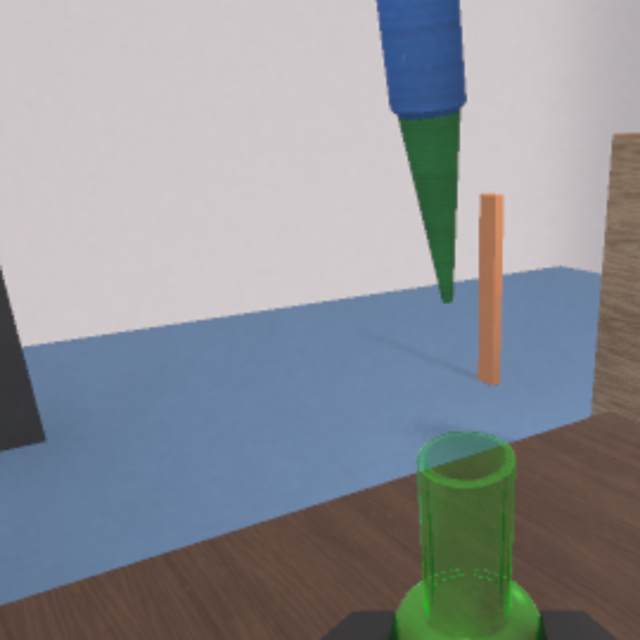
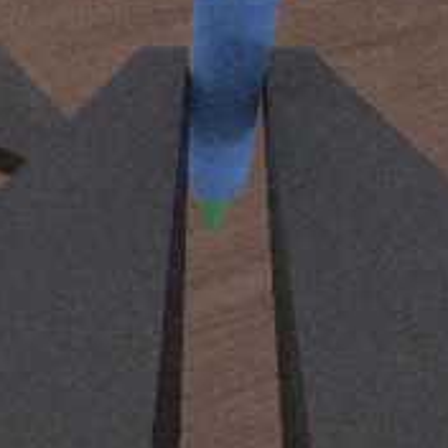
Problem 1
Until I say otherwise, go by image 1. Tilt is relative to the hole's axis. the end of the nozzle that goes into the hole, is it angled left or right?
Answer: right
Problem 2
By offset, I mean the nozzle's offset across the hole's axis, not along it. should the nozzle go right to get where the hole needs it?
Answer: yes
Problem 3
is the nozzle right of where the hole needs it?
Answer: no
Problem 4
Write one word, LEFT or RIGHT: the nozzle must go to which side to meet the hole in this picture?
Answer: RIGHT
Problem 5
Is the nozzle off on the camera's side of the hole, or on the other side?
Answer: the other side
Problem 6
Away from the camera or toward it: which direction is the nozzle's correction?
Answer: Toward the camera.
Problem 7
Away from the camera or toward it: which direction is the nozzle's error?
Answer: Away from the camera.
